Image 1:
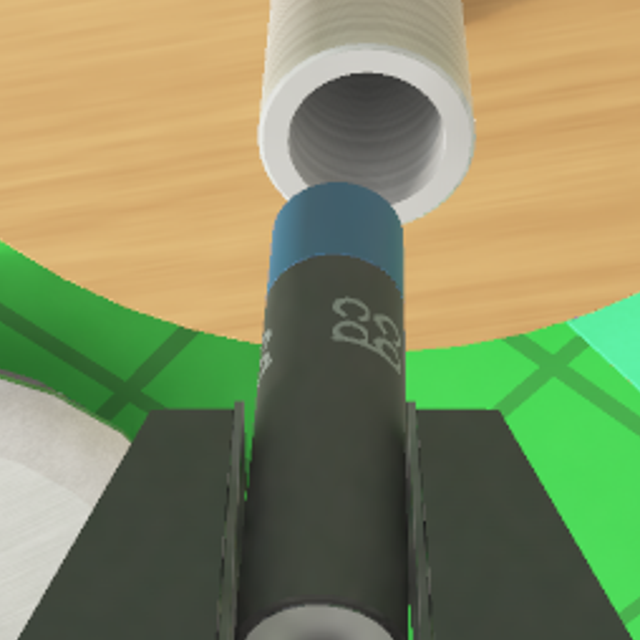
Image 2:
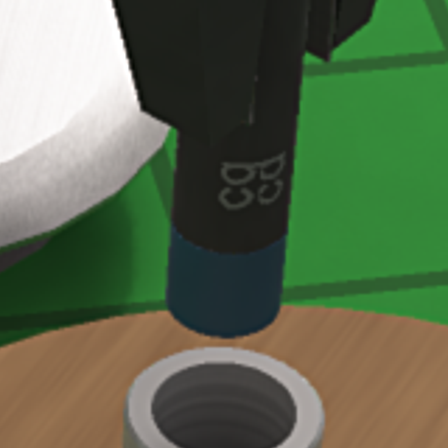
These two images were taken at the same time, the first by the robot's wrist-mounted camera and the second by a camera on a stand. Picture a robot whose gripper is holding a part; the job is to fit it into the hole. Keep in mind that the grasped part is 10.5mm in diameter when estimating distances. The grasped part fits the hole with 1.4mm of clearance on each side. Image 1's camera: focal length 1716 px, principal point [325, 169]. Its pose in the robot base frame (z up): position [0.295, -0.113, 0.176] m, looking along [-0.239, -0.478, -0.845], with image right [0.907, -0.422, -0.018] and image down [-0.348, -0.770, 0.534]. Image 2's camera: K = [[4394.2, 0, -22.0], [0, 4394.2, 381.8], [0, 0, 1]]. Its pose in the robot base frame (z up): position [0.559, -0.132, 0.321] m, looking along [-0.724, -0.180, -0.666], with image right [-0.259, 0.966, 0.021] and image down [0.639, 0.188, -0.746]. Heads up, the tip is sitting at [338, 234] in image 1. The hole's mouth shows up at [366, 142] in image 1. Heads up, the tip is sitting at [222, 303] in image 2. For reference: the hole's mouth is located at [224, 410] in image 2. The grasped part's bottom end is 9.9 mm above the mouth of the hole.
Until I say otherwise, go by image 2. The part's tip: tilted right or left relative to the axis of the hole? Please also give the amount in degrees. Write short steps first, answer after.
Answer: Tip at [222, 303]
10 mm back along its center line: [229, 217]
If it were straight, that would be at [229, 218]
The difference has a component of 0.5 px right
At about 11.27 px/mm, that's 0.5 / 11.27 = 0.0 mm
Its tail end leans asin(0.0 / 10) = 0° that way
=> 0°
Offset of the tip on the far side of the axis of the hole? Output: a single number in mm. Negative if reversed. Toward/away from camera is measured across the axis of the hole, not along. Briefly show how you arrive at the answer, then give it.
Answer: Image 2: tip at [222, 303], hole at [224, 410]
Image 1: tip at [338, 234], hole at [366, 142]
Let g be the gap along the axis, d the offset away from image 2's camera, and s the offset to the right in image 2
s ≈ -0.9 mm
In image 2 it looks 9.6 mm out along the axis: 0.74 g + 0.67 d = 9.6
In image 1 it looks -2.3 mm across the axis (right is positive): -0.83 d - 0.56 s = -2.3
Solving: g = 9.9 mm, d = 3.4 mm
=> 3.4
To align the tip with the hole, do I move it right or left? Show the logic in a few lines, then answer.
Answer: Tip at [222, 303], hole at [224, 410]
Gap along the axis ≈ 9.9 mm
Pushed straight in, it lands at [216, 385]
Its miss has a component of 9.6 px left
Scale that way ≈ 10.94 px/mm
Offset = 9.6 / 10.94 = 0.9 mm
=> right
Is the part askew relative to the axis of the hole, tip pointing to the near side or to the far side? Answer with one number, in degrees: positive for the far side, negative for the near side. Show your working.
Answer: Tip at [222, 303]
10 mm back along its center line: [229, 217]
If it were straight, that would be at [229, 218]
The difference has a component of 0.8 px to the far side
At about 7.16 px/mm, that's 0.8 / 7.16 = 0.1 mm
Its tail end leans asin(0.1 / 10) = 1° that way, so its tip points to the near side
=> -1
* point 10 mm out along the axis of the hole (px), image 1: [367, 208]
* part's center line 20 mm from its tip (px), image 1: [331, 396]
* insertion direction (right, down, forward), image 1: [0.02, -0.53, 0.84]
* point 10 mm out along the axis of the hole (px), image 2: [230, 328]
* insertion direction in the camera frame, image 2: [-0.02, 0.75, 0.67]
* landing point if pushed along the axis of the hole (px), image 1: [339, 168]
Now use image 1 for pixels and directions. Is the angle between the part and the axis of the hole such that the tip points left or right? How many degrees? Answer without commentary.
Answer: 1° right
